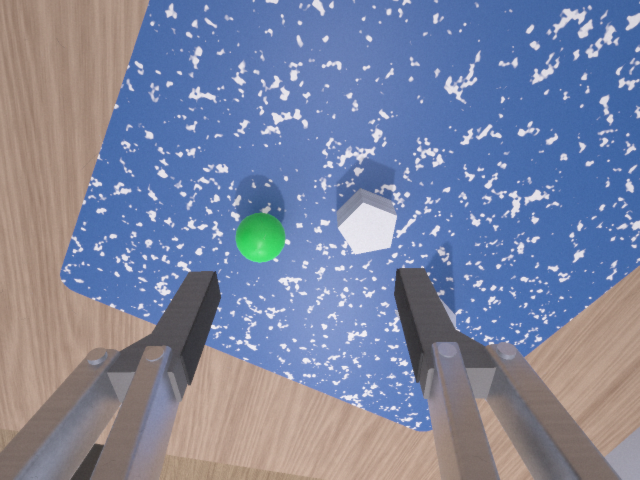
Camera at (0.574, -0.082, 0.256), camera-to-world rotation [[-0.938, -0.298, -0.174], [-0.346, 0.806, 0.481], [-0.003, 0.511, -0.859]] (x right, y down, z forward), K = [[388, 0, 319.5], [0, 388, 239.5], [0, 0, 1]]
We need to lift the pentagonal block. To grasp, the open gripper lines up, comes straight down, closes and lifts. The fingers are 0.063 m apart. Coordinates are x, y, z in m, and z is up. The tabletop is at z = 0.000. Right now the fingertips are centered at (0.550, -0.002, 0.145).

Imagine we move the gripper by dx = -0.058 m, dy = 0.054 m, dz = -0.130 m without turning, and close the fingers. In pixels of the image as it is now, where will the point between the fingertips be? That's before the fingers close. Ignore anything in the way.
(362, 252)

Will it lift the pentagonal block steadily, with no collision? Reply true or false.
false

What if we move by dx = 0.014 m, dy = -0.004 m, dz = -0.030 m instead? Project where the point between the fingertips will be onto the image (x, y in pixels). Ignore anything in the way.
(280, 221)

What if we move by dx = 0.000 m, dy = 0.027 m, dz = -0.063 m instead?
(293, 249)

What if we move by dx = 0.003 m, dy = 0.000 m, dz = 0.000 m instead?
(299, 281)

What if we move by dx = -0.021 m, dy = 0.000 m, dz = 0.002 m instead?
(361, 302)

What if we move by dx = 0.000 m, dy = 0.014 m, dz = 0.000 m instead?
(294, 312)

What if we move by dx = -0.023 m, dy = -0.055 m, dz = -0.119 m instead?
(384, 92)

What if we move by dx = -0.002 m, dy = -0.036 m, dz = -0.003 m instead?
(348, 194)

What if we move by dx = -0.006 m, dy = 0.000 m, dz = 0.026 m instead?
(323, 341)
